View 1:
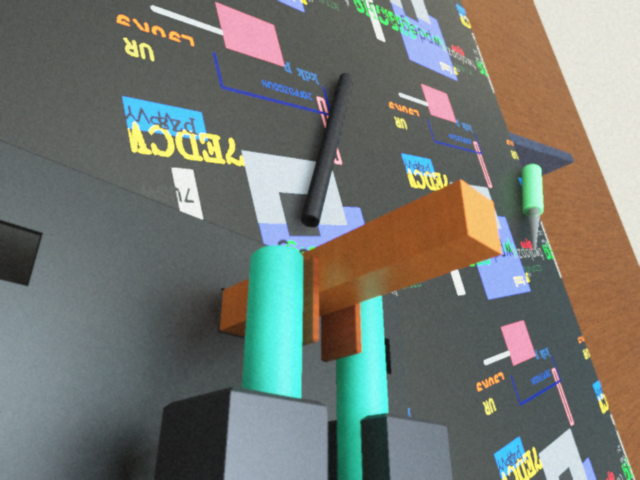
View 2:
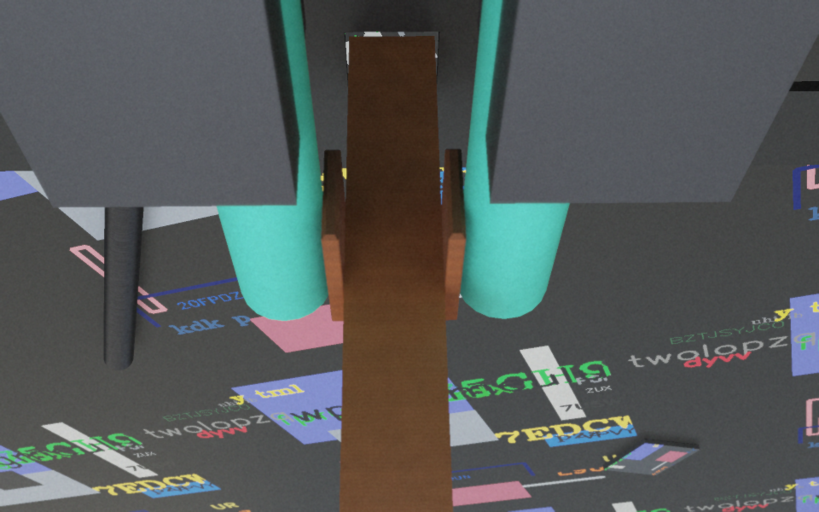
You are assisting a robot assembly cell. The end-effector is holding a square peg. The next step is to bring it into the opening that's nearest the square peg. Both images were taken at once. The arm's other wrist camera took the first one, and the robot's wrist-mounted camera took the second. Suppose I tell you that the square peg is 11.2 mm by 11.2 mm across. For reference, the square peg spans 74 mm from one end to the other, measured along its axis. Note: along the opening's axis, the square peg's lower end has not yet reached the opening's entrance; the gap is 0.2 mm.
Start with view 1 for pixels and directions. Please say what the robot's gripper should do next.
It's lined up and straight, so slide it straight in.
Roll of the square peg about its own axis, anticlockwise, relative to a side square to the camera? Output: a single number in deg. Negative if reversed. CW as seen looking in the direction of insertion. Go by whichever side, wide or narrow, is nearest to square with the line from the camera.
-31
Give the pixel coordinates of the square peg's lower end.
[238, 314]
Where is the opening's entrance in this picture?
[238, 314]
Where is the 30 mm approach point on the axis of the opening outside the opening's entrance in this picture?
[313, 284]
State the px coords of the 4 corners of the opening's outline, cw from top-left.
[221, 287], [258, 298], [255, 341], [217, 332]
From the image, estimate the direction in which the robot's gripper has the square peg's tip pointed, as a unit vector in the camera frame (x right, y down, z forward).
[-0.69, 0.33, 0.65]
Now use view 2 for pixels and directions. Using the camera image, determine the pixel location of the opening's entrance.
[392, 64]
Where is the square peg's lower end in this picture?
[392, 65]
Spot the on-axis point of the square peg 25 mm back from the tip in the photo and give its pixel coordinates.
[393, 220]
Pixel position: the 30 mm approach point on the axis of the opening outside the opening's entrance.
[393, 254]
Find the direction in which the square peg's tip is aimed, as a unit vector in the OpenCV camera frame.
[-0.01, -0.86, 0.51]
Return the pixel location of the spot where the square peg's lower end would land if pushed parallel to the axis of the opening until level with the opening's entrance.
[392, 64]
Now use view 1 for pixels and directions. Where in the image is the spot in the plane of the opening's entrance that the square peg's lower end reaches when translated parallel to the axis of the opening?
[238, 314]
